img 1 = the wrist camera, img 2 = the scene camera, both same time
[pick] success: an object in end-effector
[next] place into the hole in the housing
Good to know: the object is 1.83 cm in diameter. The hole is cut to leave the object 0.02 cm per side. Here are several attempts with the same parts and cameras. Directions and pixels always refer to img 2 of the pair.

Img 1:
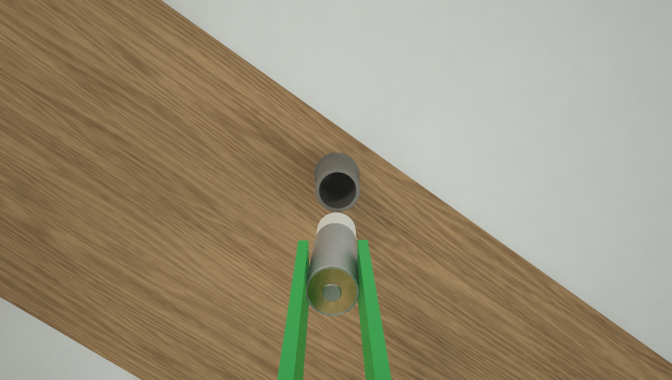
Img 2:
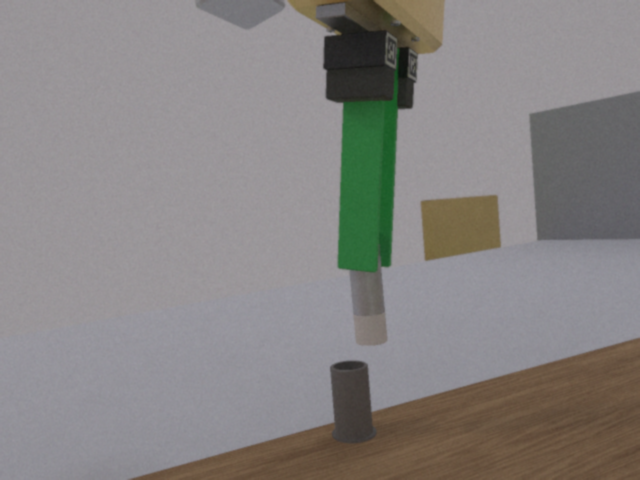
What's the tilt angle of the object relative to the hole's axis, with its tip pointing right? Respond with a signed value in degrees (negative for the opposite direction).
1
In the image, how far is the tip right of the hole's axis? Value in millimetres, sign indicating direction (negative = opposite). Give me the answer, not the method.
14.4
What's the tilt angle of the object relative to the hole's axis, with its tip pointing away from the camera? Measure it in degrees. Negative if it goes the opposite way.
2
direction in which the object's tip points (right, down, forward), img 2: [0.10, 0.99, 0.07]

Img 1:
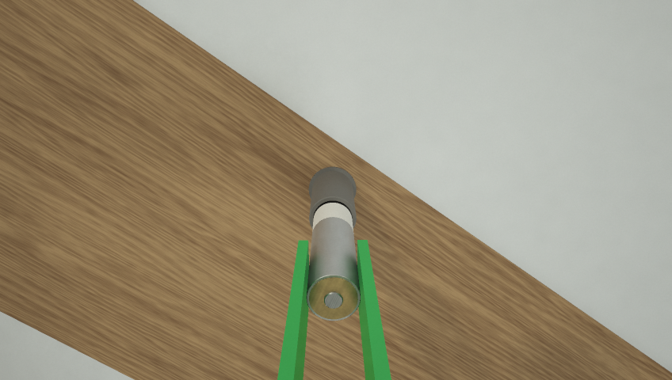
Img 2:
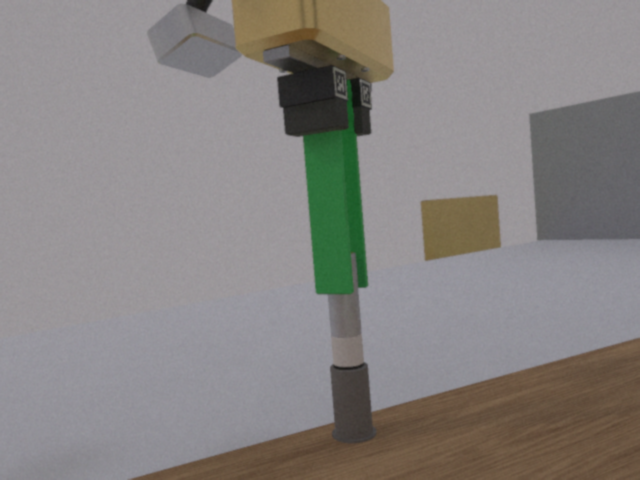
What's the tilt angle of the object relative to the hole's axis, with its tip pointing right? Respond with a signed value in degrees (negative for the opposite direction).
0
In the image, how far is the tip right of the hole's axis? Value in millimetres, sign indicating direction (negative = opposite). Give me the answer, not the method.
0.0
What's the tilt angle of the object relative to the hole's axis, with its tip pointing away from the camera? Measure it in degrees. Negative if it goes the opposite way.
0
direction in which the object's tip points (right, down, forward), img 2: [0.08, 1.00, 0.04]
